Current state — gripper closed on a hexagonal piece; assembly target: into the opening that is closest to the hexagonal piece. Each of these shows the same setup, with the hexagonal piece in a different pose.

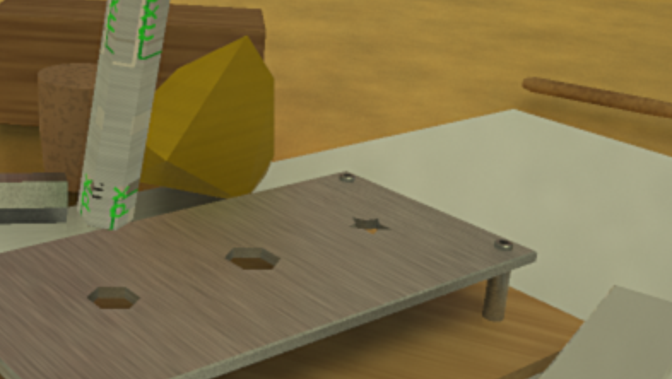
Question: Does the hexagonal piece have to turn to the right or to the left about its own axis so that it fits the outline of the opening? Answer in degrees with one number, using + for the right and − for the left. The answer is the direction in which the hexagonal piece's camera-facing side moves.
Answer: +9.1

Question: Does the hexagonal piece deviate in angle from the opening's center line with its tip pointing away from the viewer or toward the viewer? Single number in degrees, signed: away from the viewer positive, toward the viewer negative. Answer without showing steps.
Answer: +8.1
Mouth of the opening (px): [113, 297]
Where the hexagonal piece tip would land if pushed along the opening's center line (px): [100, 315]
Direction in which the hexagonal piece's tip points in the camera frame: [-0.14, 0.91, 0.38]

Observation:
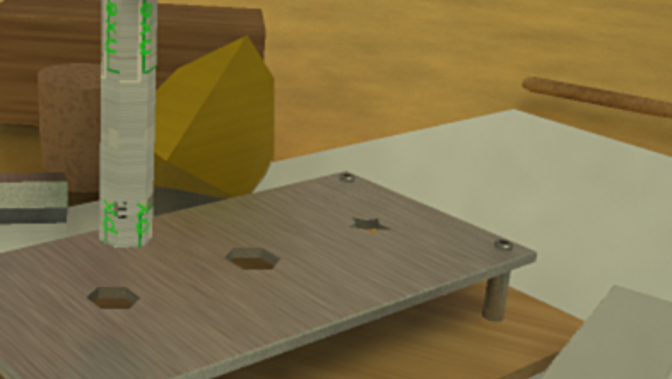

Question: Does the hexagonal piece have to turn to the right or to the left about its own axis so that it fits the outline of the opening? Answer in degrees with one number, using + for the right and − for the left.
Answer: -7.5

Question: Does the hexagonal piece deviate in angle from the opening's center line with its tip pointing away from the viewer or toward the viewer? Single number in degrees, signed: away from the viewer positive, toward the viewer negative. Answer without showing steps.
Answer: -2.3
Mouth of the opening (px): [113, 297]
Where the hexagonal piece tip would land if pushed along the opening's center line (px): [123, 298]
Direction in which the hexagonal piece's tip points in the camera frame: [-0.01, 0.98, 0.21]

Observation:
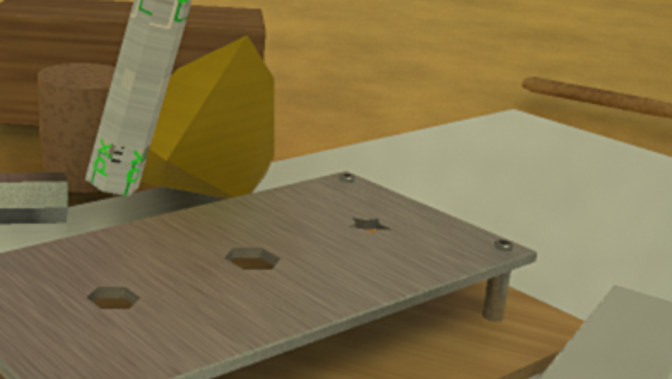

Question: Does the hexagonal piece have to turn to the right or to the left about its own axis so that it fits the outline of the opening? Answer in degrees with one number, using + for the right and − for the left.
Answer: -7.8

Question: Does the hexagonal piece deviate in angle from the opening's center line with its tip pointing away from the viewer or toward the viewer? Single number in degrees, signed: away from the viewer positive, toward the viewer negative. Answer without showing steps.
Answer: -1.1
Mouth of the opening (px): [113, 297]
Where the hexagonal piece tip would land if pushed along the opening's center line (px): [106, 305]
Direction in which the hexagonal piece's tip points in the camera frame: [-0.26, 0.94, 0.23]
